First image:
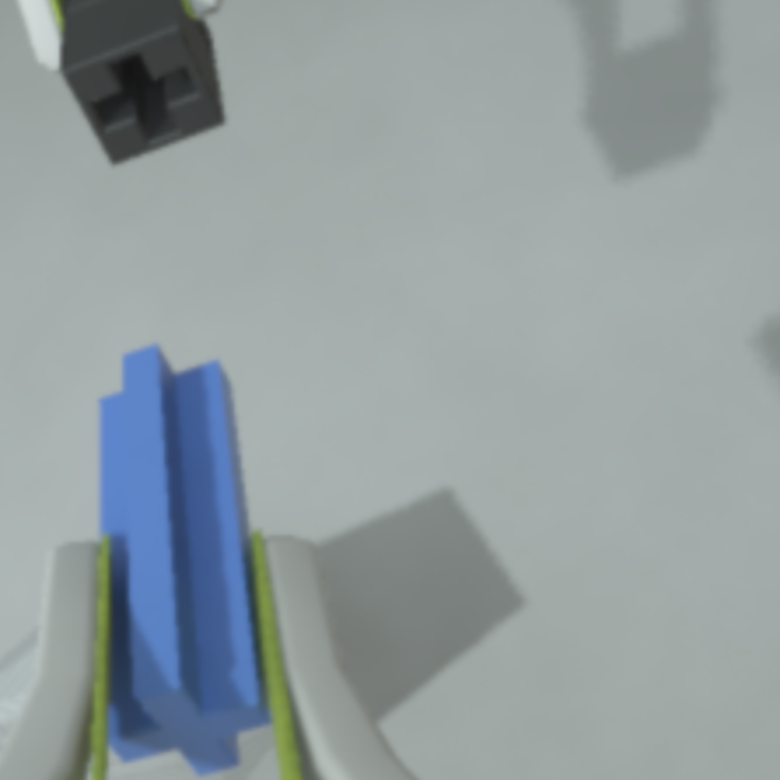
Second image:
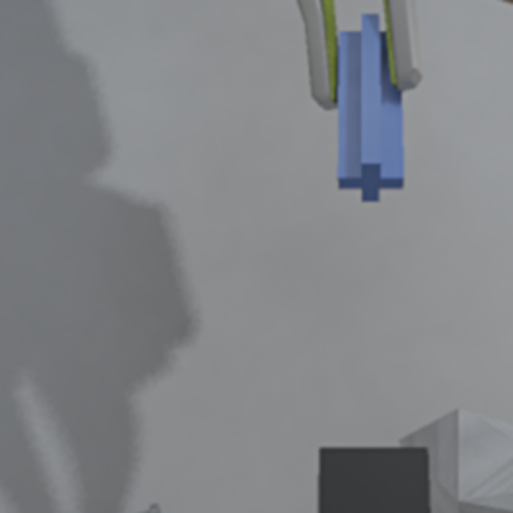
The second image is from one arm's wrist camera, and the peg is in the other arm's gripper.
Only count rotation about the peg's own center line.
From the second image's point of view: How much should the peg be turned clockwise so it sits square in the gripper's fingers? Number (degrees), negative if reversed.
-22
